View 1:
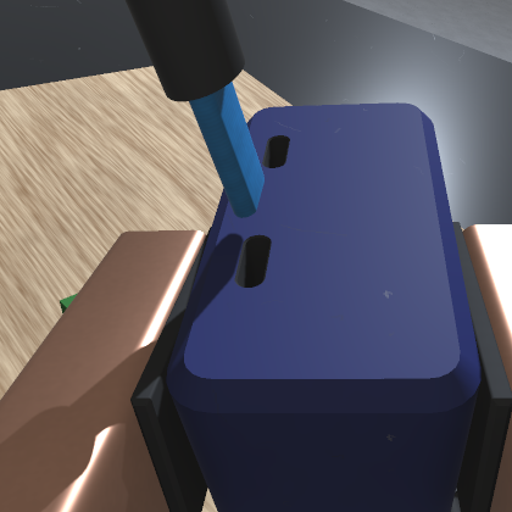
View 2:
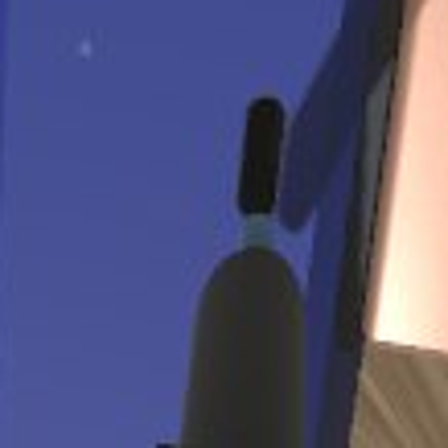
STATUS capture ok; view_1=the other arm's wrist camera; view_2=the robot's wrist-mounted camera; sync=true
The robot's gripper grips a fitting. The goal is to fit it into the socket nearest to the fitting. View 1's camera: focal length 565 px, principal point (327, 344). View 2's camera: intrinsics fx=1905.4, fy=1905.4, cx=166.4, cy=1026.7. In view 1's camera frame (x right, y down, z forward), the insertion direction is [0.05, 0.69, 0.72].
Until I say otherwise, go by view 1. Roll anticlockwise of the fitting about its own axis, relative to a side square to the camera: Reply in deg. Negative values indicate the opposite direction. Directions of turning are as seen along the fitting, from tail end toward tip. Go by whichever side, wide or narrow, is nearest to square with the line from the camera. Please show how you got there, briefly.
Across its tip, its midline runs from (239, 198) to (261, 195)
Square to the camera, that would run from (239, 200) to (261, 192)
So it's rolled about 20° clockwise
Answer: -20
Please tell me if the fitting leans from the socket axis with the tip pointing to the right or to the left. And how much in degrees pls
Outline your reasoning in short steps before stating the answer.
Tip at (250, 196)
10 mm back along its center line: (215, 102)
If it were straight, that would be at (234, 100)
The difference has a component of 18.6 px to the left
At about 11.07 px/mm, that's 18.6 / 11.07 = 1.7 mm
Its tail end leans asin(1.7 / 10) = 10° that way, so its tip points to the right
Answer: 10 degrees right
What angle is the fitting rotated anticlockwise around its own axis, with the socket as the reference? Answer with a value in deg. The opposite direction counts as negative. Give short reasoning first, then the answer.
Across its tip, its midline runs from (239, 198) to (261, 195)
Matched to the socket, that would run from (239, 198) to (261, 194)
So it's rolled about 2° clockwise
Answer: -2
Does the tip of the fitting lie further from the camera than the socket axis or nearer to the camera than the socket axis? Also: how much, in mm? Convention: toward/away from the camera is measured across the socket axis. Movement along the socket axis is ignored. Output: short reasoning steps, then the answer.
View 1: tip at (250, 196), socket at (253, 260)
View 2: tip at (252, 269), socket at (261, 159)
Let g be the gap along the axis, d the offset away from view 1's camera, and s the offset to the right in view 1
s ≈ 0.8 mm
In view 1 it looks 6.4 mm out along the axis: 0.8 g + 0.6 d - 0.01 s = 6.4
In view 2 it looks 4.1 mm across the axis (right is positive): 0.71 d - 0.7 s = 4.1
Solving: g = 3.1 mm, d = 6.6 mm
Answer: 6.6 mm further
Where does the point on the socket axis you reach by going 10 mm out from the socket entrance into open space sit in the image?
(237, 168)
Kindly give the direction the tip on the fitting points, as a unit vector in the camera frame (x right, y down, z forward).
[0.22, 0.67, 0.71]
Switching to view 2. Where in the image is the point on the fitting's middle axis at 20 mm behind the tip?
(247, 364)
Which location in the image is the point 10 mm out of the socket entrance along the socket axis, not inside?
(233, 195)
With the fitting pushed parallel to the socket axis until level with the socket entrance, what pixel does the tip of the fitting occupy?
(260, 257)
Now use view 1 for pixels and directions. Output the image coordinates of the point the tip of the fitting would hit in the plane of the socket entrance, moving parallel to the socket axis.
(254, 222)
